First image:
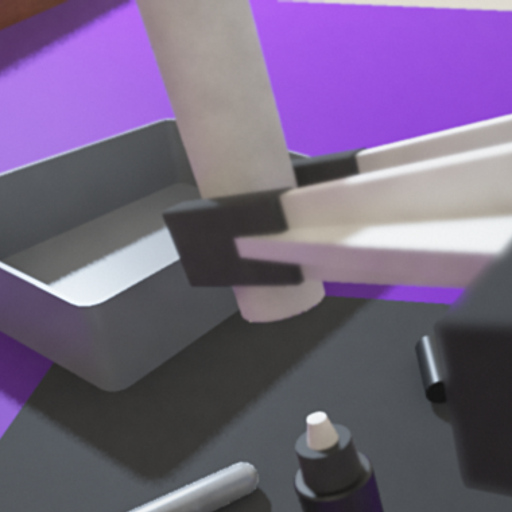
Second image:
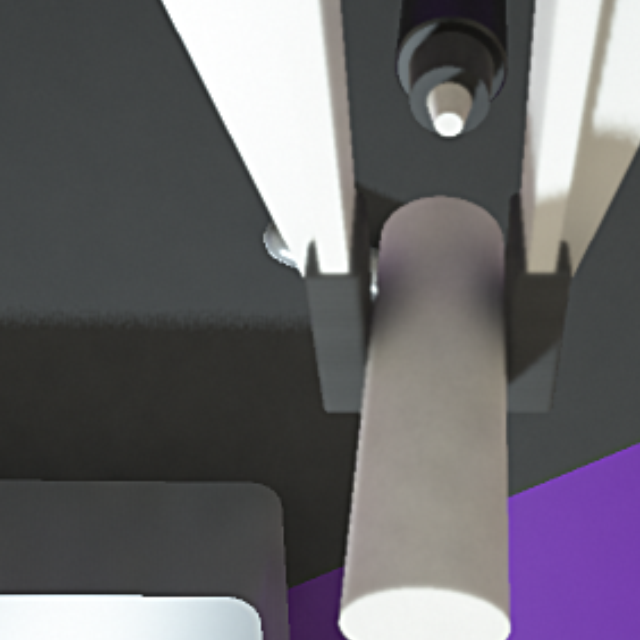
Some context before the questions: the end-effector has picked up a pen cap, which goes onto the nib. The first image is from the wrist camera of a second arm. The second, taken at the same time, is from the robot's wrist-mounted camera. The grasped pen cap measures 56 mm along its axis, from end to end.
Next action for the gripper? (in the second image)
It's lined up and straight, so slide it straight on.
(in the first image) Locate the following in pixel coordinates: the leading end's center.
(283, 304)
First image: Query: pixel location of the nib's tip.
(316, 417)
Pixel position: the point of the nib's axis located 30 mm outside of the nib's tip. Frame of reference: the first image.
(279, 292)
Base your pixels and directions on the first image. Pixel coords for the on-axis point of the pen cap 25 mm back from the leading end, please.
(245, 175)
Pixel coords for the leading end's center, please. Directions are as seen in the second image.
(442, 242)
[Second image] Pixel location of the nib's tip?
(448, 124)
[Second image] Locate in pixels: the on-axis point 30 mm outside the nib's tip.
(442, 255)
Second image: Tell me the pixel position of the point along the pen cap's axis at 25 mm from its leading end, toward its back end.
(435, 382)
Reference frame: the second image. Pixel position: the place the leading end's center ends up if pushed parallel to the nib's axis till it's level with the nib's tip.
(447, 124)
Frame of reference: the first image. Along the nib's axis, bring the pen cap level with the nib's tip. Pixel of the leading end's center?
(316, 417)
